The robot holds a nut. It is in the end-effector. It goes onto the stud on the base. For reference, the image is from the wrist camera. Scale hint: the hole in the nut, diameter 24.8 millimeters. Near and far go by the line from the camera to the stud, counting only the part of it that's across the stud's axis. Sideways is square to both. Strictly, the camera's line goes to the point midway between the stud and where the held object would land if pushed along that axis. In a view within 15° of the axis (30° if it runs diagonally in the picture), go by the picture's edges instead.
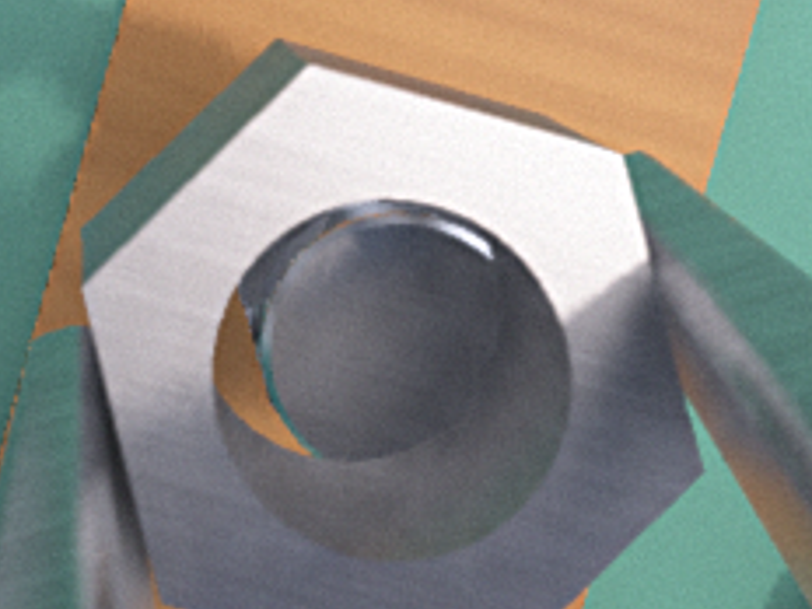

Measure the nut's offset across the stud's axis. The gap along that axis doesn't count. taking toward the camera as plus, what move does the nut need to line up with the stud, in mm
-7.0 mm
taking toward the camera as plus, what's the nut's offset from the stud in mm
+7.0 mm
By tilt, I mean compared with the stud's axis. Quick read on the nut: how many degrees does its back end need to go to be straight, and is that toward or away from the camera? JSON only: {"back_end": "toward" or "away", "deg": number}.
{"back_end": "away", "deg": 3}
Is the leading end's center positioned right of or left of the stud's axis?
left
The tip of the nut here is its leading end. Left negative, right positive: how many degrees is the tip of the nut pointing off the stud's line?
-2°
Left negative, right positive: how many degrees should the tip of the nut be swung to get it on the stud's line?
2°
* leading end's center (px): x=345, y=305
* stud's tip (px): x=401, y=353
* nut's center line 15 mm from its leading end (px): x=377, y=357
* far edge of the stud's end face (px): x=458, y=471
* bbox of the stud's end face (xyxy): [271, 224, 533, 482]
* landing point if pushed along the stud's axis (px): x=338, y=289
